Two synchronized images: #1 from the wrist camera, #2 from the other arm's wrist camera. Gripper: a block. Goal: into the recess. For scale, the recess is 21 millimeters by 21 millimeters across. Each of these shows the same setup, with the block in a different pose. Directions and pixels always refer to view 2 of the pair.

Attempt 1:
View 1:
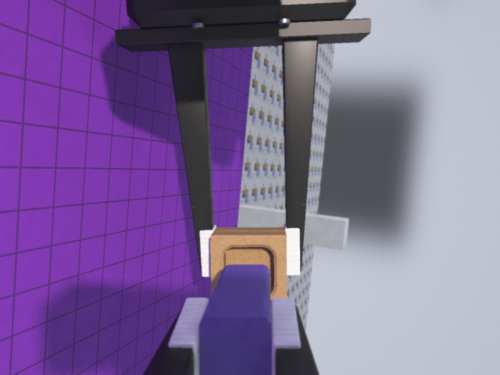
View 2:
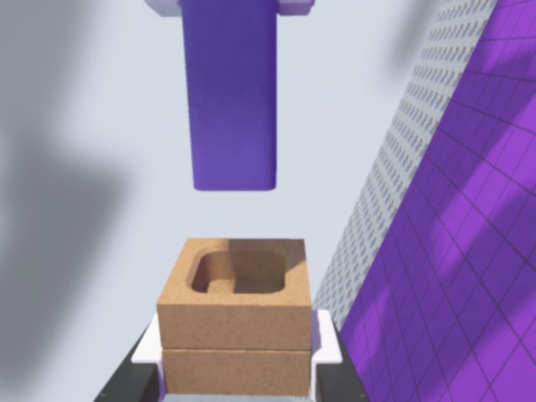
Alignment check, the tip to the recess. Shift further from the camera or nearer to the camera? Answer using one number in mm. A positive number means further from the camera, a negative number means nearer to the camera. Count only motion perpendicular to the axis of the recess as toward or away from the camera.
0

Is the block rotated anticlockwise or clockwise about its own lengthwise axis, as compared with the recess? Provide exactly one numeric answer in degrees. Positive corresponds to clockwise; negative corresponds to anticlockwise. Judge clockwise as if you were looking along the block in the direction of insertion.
0

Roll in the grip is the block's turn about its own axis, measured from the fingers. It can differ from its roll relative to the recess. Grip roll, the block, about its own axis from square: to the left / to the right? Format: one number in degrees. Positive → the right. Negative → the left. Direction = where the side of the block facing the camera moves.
0

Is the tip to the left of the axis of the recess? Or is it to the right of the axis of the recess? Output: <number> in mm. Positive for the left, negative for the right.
0

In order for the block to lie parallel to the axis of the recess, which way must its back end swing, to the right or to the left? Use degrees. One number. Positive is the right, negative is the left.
0

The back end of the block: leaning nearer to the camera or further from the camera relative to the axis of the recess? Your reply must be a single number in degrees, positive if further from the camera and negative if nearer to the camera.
0

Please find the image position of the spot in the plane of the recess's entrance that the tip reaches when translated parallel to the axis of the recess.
(240, 266)

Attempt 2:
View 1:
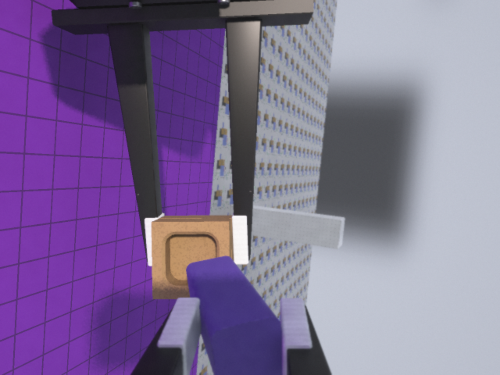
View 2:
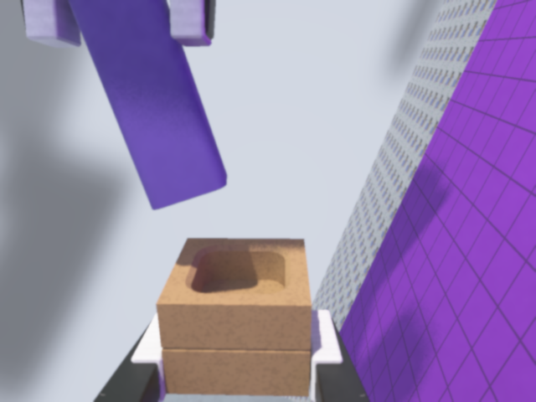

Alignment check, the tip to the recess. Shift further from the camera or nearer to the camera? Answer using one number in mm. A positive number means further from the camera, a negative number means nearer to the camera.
-5

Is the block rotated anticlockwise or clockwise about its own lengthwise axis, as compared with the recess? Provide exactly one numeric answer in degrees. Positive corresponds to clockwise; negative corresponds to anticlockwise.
-7

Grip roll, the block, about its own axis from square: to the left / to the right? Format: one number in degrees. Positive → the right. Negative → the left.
+7

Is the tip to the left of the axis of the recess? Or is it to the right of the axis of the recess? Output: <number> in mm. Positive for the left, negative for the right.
+10

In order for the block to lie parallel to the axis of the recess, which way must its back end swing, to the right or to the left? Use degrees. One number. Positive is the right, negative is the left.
+16

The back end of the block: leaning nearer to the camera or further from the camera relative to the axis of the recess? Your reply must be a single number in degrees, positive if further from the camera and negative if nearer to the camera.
+7

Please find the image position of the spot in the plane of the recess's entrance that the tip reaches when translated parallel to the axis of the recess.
(196, 258)

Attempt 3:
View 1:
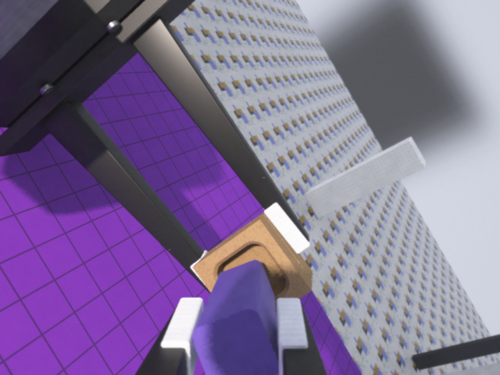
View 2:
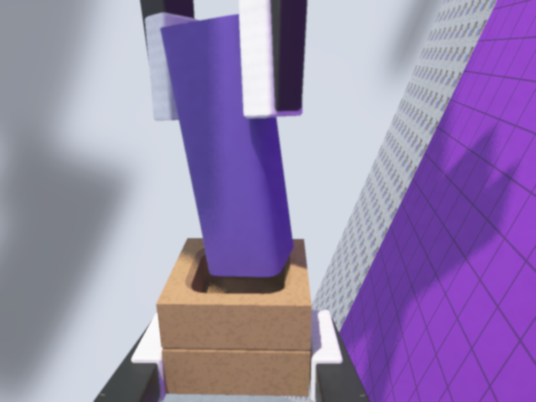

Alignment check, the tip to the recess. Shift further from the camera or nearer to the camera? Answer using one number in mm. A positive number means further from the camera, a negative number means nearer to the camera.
-1

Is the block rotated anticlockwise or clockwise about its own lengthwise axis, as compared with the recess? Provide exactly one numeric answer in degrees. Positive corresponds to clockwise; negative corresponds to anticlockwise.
+15

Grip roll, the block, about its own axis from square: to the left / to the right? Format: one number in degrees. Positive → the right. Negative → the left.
+21

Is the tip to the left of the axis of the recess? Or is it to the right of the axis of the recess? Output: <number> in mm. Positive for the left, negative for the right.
-3

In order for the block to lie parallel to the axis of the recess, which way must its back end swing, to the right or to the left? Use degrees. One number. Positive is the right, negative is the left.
+7

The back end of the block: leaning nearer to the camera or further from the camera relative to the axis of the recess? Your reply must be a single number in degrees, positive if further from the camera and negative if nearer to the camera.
+2

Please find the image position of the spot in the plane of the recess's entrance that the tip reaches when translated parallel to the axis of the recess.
(253, 263)

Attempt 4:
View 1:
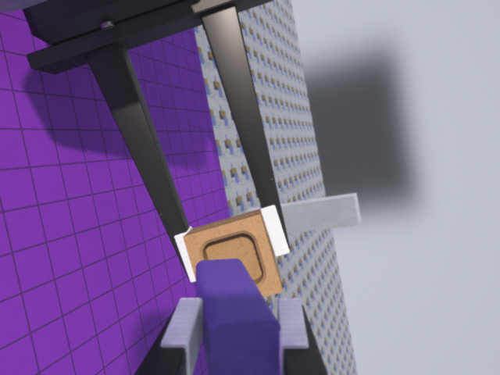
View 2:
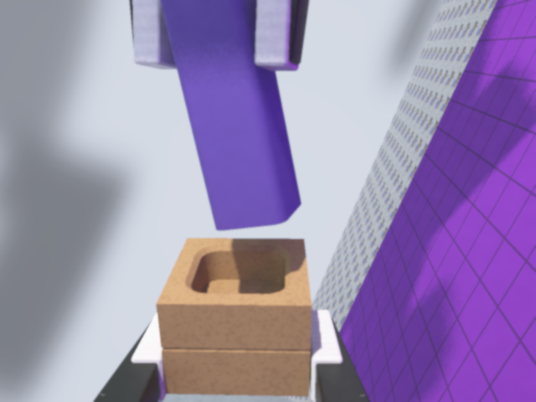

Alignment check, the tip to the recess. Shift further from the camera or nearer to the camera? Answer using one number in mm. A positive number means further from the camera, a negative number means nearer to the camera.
-2

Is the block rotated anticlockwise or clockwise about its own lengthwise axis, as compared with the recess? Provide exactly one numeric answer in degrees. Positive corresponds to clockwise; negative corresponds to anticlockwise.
+16

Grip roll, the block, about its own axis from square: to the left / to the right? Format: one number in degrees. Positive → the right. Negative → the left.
0

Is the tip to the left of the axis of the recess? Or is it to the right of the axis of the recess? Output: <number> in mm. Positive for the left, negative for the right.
-5

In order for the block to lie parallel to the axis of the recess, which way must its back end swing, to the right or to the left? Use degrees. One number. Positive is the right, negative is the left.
+11

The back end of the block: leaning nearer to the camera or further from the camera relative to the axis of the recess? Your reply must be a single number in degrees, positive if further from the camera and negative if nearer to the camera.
+8

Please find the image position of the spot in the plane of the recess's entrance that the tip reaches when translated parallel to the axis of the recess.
(260, 261)
